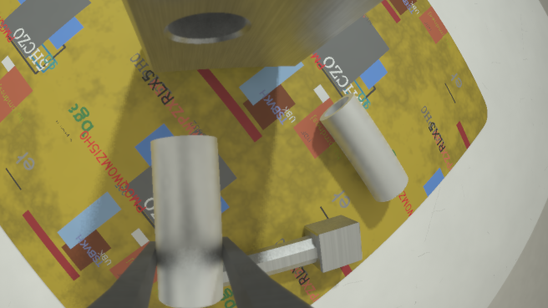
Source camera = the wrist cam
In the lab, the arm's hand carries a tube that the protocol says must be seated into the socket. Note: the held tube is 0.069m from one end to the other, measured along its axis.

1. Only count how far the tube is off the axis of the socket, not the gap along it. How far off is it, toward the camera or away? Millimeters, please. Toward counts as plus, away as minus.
-25.6 mm

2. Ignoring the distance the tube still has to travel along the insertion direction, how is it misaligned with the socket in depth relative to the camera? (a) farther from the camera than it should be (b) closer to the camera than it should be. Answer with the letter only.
a

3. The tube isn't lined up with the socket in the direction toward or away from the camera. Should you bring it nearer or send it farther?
Nearer

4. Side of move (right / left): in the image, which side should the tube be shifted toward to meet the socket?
Right

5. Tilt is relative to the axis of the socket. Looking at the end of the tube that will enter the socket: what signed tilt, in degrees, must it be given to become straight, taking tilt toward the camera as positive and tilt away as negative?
6°
